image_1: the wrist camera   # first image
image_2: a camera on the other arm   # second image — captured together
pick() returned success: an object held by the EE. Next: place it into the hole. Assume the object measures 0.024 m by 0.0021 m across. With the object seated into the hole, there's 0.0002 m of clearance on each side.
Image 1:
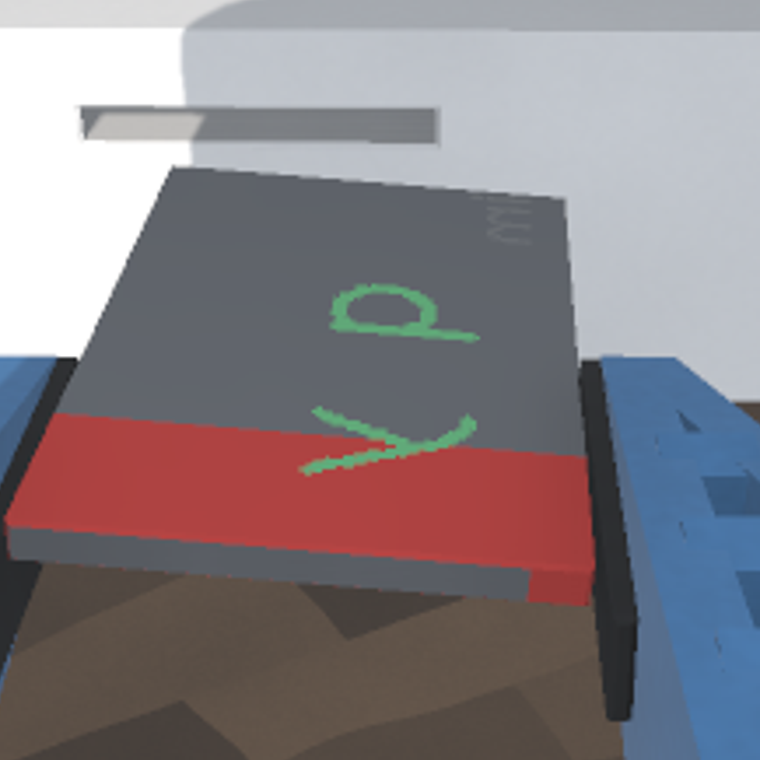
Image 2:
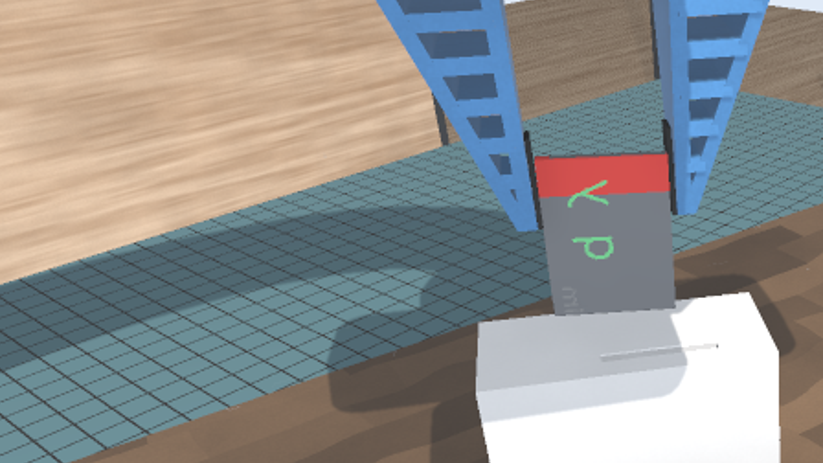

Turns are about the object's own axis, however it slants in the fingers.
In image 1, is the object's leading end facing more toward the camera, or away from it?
away

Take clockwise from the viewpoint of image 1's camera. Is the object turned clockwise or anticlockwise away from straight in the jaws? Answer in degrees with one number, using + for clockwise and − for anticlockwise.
5

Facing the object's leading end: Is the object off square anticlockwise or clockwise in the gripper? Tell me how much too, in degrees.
5° anticlockwise

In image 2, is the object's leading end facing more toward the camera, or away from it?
away
